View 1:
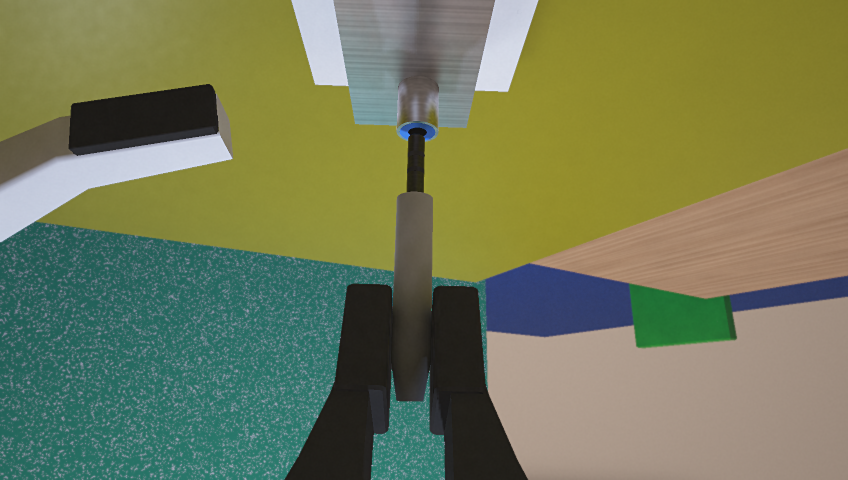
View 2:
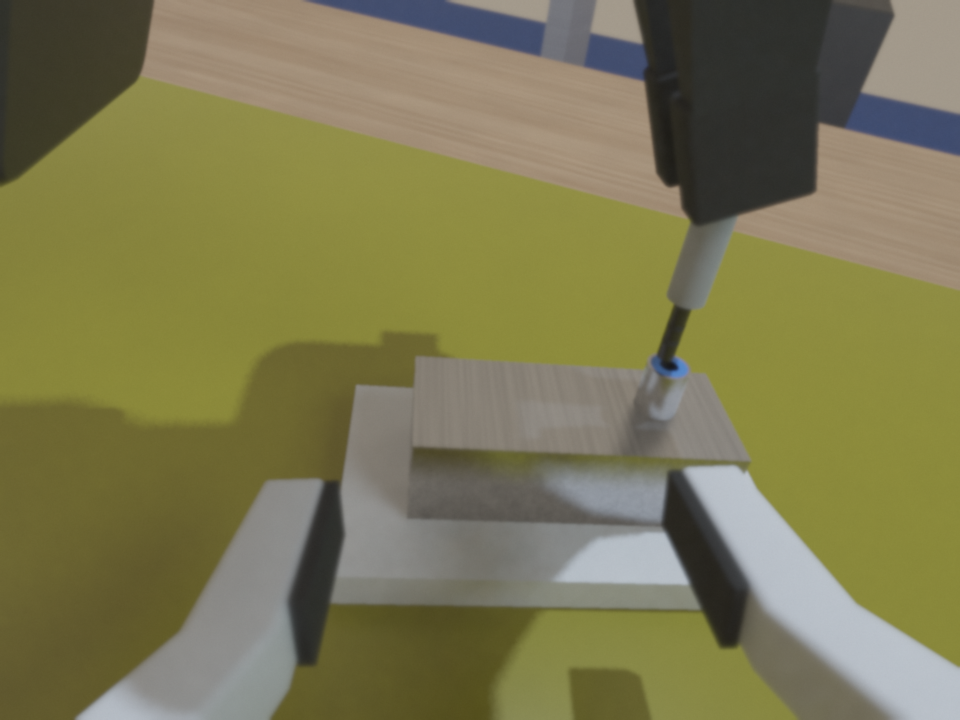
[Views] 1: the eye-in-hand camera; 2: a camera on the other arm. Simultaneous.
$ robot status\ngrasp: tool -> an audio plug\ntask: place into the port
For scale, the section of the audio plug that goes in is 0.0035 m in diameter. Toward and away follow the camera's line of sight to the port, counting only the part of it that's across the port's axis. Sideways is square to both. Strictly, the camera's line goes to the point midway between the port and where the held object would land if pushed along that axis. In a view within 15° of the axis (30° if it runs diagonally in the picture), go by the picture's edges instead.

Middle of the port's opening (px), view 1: (417, 132)
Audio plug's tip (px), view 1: (416, 136)
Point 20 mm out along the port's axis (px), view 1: (415, 221)
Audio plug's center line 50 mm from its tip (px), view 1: (410, 388)
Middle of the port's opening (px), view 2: (669, 365)
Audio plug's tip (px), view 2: (664, 358)
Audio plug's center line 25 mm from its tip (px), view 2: (704, 245)
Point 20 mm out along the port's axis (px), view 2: (700, 279)
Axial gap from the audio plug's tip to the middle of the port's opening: 1.9 mm
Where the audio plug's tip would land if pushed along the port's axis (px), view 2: (661, 365)
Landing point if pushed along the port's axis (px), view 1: (416, 128)

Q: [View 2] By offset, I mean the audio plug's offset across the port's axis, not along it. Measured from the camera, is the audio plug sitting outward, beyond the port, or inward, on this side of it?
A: Inward

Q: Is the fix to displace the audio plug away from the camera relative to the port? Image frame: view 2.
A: Yes
